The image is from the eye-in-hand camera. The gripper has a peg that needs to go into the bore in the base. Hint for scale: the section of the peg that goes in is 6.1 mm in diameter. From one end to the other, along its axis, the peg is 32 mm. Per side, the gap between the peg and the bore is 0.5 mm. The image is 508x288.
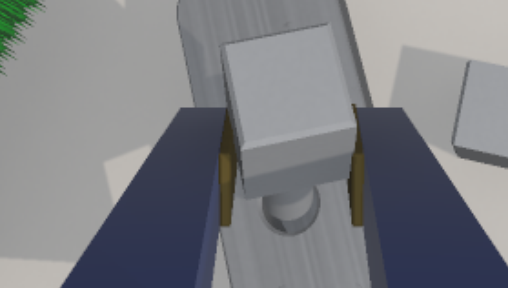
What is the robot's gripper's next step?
Tilt the peg's tail end 10° to the left and 13° toward the bottom of the picture, pivoting on its tip. Shift the peg 1.3 mm to the left. Then guide it straight in.
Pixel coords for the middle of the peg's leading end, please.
[287, 195]
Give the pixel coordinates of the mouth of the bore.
[288, 202]
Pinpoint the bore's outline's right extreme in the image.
[316, 202]
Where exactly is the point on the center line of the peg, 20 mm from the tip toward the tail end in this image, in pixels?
[287, 131]
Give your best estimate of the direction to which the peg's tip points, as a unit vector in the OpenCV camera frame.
[0.00, 0.56, 0.83]
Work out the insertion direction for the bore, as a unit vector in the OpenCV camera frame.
[0.18, 0.36, 0.91]
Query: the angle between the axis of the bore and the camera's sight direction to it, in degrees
12
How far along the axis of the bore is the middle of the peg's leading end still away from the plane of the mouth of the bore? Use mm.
Can't tell exactly when looking along the axis: roughly 2 to 18 mm. A side view would help.
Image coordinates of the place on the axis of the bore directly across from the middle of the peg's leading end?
[276, 196]
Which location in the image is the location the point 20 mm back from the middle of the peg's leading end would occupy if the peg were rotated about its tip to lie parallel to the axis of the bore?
[251, 173]
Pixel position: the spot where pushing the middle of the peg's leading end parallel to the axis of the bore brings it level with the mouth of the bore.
[298, 201]
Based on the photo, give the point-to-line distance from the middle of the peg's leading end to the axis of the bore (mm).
1.3
